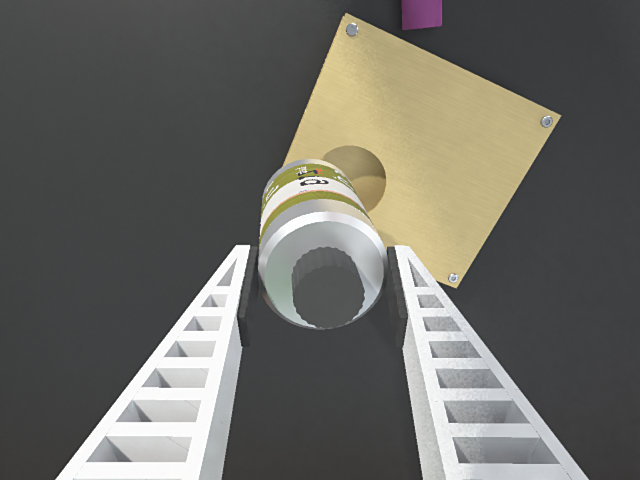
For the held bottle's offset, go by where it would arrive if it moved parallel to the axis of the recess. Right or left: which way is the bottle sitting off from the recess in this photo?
left

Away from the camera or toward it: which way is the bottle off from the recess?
toward

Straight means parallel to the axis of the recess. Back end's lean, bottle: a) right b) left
a
